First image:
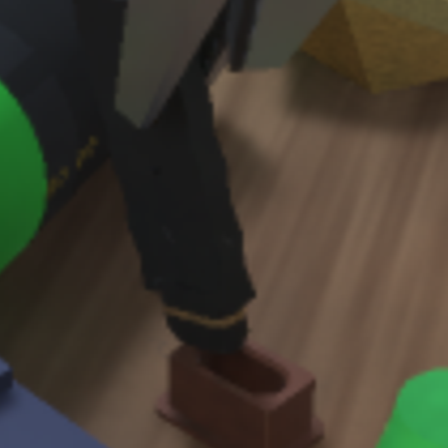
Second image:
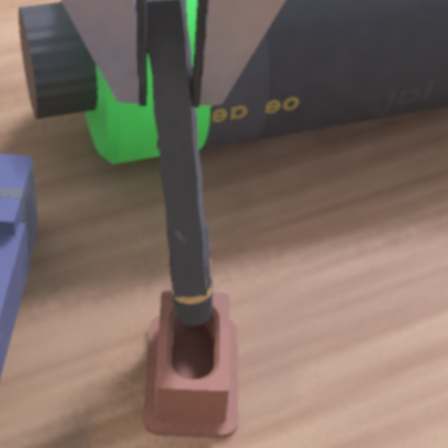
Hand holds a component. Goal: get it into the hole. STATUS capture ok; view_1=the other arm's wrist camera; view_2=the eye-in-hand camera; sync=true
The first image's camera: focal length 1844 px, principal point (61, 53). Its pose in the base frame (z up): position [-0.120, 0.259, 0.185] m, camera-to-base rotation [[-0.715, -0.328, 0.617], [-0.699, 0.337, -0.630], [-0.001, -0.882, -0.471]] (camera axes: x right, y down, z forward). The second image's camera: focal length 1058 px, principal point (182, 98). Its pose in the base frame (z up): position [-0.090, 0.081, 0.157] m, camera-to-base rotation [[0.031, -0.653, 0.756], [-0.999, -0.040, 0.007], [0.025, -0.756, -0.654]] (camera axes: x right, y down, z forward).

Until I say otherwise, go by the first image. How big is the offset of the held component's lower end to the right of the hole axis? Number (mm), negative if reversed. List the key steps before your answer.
Lower end at (210, 338), hole at (241, 365)
Gap along the axis ≈ 1.9 mm
Pushed straight in, it lands at (210, 348)
Its miss has a component of 32.6 px left
Scale that way ≈ 6.56 px/mm
Offset = 32.6 / 6.56 = 5.0 mm
Answer: -5.0

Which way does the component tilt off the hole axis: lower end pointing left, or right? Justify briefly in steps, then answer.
Lower end at (210, 338)
30 mm back along its center line: (169, 169)
If it were straight, that would be at (218, 172)
The difference has a component of 48.6 px left
At about 6.83 px/mm, that's 48.6 / 6.83 = 7.1 mm
Its rear end leans asin(7.1 / 30) = 14° that way, so its lower end points right
Answer: Right

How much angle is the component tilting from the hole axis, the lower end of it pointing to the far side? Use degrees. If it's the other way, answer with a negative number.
-3

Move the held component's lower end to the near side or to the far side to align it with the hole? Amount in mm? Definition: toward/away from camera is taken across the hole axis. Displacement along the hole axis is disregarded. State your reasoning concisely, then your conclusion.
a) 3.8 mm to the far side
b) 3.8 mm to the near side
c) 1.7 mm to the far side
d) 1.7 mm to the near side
The first image: lower end at (210, 338), hole at (241, 365)
The second image: lower end at (194, 301), hole at (193, 338)
Let g be the gap along the axis, d the offset away from the first image's camera, and s the offset to the right in the first image
s ≈ -5.0 mm
In the first image it looks 3.7 mm out along the axis: 0.79 g + 0.61 d + 0.01 s = 3.7
In the second image it looks -0.2 mm across the axis (right is positive): 0.77 d + 0.63 s = -0.2
Solving: g = 1.8 mm, d = 3.8 mm
Answer: b

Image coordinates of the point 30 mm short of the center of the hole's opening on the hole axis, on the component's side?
(251, 198)

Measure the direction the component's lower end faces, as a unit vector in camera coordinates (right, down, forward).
[0.23, 0.89, 0.39]

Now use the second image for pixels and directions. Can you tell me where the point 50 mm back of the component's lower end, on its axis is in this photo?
(169, 36)

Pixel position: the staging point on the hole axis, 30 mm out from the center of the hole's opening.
(200, 216)

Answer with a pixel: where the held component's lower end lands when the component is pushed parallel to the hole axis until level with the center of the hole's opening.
(194, 308)

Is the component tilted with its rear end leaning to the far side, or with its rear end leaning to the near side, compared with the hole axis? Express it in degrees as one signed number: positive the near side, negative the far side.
-12

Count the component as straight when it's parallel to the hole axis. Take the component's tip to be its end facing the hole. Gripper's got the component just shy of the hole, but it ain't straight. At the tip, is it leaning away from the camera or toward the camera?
Toward
